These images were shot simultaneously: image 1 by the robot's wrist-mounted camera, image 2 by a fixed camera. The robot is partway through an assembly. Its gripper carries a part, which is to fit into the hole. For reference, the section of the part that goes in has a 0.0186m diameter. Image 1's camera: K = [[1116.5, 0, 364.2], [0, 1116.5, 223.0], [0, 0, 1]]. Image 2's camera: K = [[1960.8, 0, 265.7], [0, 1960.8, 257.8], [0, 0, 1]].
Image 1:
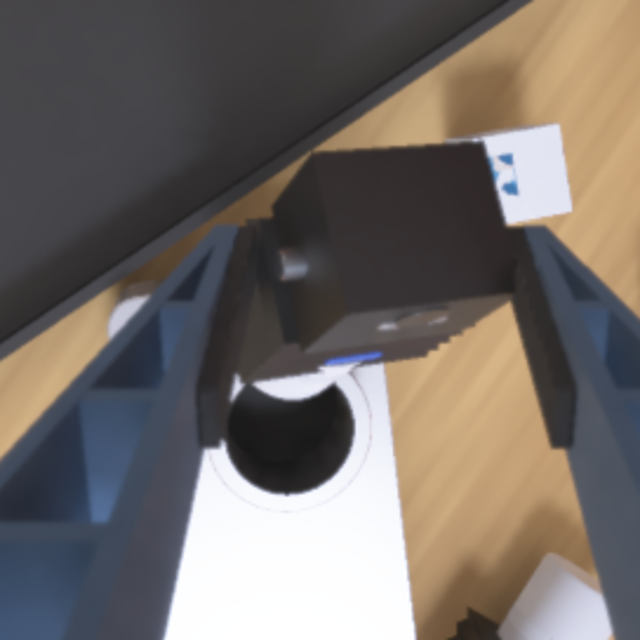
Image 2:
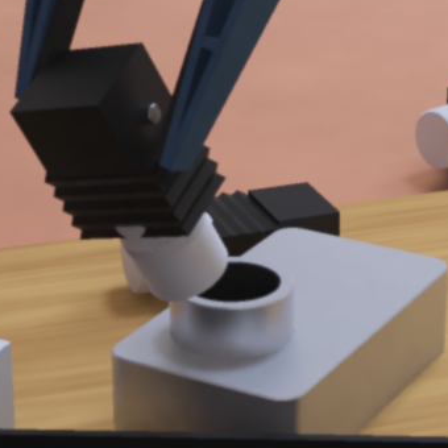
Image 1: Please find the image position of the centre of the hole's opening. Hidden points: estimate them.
[290, 431]
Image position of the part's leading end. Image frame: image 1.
[287, 342]
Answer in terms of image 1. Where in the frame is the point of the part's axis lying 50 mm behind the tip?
[405, 235]
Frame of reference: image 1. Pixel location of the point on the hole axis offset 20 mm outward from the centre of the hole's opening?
[302, 464]
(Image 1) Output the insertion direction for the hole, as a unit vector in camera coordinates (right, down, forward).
[-0.16, -0.07, 0.98]
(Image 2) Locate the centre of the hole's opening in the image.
[231, 281]
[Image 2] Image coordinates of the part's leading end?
[190, 273]
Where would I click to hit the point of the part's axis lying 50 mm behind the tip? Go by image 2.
[85, 94]
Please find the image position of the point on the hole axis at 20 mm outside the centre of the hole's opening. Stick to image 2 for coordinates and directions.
[231, 198]
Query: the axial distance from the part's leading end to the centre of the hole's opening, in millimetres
8.3 mm
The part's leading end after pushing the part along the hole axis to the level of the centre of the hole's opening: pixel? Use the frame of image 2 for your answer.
[190, 307]
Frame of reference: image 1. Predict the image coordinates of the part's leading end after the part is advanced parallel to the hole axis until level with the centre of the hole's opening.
[283, 334]
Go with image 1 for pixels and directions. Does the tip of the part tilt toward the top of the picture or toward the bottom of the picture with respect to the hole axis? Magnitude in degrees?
down, 24°
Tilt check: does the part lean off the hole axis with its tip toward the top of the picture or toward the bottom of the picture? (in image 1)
down
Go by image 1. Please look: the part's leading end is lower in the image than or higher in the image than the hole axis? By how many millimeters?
higher, 16.5 mm
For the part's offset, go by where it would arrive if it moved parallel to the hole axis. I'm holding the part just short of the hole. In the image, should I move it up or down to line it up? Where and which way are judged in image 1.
down
